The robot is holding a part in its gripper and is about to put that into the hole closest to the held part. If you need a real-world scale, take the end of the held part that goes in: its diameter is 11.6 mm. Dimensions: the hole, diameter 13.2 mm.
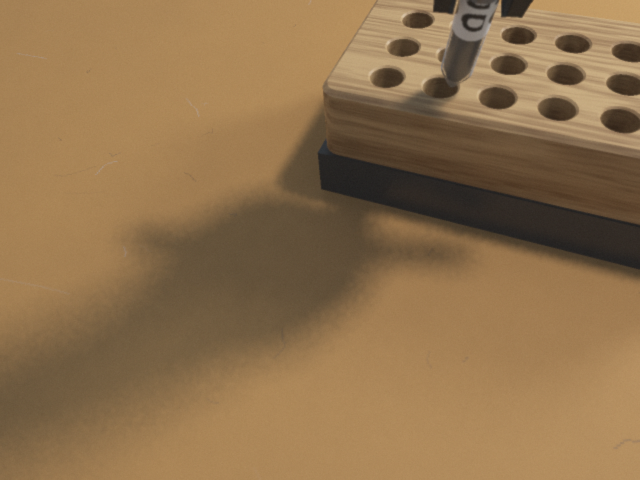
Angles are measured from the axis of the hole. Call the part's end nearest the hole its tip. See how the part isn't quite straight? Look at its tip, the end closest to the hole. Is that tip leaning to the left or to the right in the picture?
Left
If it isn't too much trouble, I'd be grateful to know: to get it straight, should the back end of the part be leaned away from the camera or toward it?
Away
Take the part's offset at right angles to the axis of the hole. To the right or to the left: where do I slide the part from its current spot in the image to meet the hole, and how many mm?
To the left, 4.2 mm
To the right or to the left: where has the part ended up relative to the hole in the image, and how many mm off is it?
To the right, 4.2 mm
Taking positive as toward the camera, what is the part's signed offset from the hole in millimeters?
-0.9 mm
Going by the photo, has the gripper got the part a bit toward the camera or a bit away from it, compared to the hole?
A bit away from the camera, 0.9 mm.
